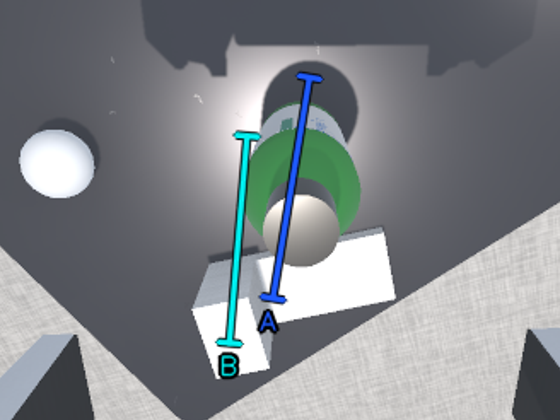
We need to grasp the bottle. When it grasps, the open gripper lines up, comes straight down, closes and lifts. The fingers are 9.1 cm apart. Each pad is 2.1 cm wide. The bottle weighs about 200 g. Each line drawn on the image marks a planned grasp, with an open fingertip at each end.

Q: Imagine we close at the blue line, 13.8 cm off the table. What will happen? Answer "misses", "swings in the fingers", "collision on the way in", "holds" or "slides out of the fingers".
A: holds
